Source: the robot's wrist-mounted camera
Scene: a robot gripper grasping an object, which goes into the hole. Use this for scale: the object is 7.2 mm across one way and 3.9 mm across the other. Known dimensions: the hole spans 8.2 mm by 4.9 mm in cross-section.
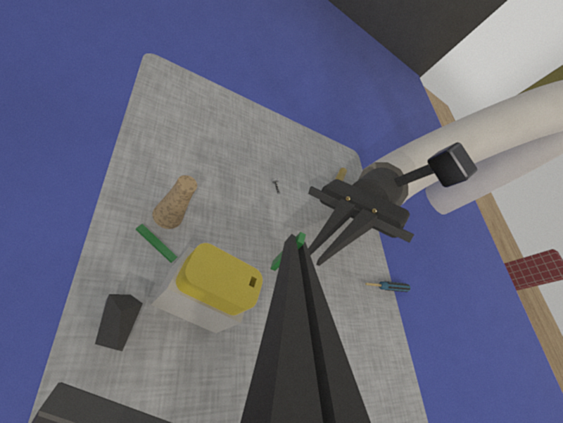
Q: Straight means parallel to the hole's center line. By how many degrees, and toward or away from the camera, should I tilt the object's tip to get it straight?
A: 8 degrees, toward the camera.
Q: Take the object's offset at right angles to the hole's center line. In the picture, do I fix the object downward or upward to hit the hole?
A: Fix it downward in the picture.
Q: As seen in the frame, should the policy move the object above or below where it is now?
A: Below
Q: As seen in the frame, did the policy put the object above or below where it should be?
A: Above
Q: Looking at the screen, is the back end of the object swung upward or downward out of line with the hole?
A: upward
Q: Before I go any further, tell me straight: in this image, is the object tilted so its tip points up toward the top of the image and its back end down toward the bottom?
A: No
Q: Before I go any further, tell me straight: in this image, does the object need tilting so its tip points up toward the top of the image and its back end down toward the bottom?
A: Yes
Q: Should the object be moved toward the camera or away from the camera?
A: toward the camera
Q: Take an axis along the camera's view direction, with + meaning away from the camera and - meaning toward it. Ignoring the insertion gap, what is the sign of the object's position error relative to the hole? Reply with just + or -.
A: +
